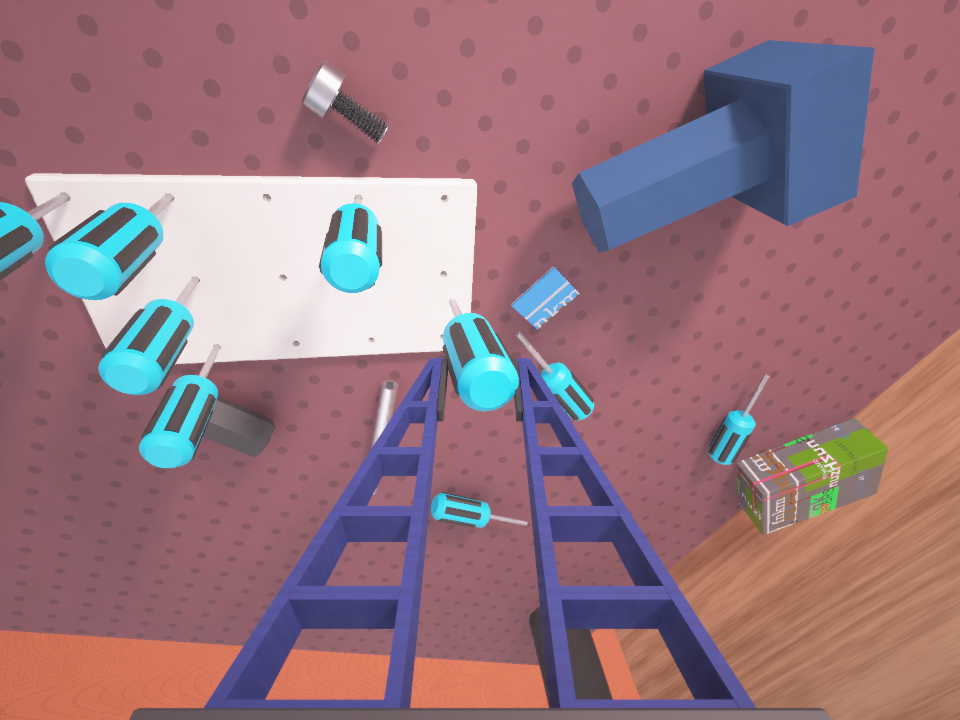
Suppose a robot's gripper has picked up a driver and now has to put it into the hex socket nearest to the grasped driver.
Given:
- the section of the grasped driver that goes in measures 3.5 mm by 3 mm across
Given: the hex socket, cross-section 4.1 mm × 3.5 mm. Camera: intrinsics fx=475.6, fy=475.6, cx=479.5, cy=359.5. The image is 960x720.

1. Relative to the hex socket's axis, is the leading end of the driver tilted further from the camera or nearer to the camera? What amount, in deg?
9.4 degrees further
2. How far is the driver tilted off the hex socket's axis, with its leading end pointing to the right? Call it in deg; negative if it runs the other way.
-3.3
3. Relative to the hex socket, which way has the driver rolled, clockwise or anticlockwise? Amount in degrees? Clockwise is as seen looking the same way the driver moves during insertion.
Hard to tell from this view: somewhere between 10.0 degrees clockwise and 28.0 degrees anticlockwise. I'd look again from closer, or from another side.
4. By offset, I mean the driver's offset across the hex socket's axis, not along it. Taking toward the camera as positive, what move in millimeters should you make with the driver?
-4 mm
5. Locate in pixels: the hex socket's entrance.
(443, 274)
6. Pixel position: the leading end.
(452, 301)
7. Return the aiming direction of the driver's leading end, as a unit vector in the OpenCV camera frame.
[-0.19, -0.43, 0.88]
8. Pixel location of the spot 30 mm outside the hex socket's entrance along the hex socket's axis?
(450, 302)
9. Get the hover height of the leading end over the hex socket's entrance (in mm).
37
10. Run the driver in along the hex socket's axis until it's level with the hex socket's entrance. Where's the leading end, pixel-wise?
(443, 266)
